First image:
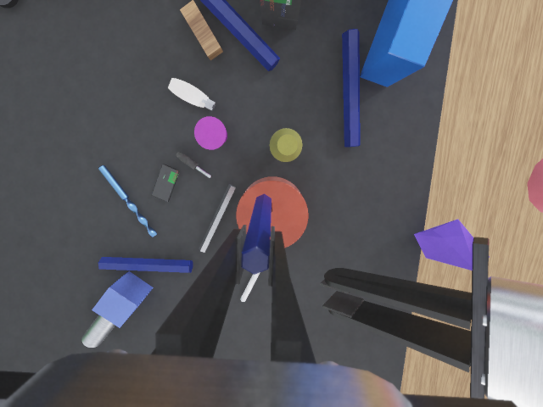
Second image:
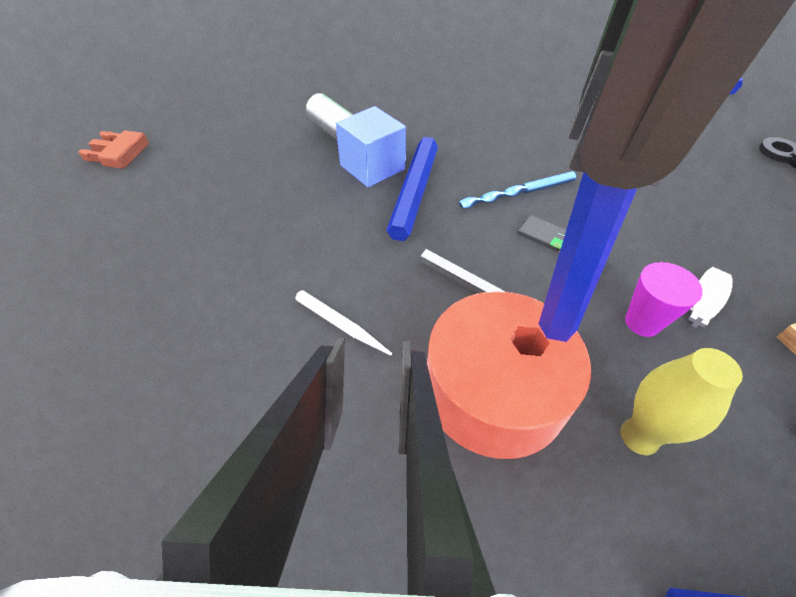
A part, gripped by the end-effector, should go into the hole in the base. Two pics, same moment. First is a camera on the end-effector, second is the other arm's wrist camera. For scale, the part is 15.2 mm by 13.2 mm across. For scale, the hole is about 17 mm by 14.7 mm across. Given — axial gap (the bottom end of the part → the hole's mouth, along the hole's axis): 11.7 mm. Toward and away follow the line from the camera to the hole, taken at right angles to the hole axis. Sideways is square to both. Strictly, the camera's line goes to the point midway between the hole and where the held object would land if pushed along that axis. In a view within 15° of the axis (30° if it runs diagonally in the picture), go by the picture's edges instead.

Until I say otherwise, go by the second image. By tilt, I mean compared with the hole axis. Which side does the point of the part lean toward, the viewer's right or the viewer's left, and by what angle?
The viewer's right, 4°
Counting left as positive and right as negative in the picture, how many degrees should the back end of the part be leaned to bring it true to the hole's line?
-4°
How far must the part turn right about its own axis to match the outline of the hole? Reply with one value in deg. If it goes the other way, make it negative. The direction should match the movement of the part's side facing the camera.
9
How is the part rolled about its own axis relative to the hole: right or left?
Left
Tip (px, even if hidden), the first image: [263, 201]
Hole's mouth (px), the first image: [264, 207]
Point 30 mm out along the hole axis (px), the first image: [262, 216]
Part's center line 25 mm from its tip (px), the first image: [262, 211]
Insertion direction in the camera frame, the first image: [0.01, -0.23, 0.97]
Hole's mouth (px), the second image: [529, 340]
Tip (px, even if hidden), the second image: [557, 328]
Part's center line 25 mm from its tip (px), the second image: [571, 288]
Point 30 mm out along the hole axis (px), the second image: [548, 296]
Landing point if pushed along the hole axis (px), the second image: [549, 343]
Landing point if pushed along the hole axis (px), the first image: [264, 199]
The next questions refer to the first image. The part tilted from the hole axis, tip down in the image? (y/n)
No
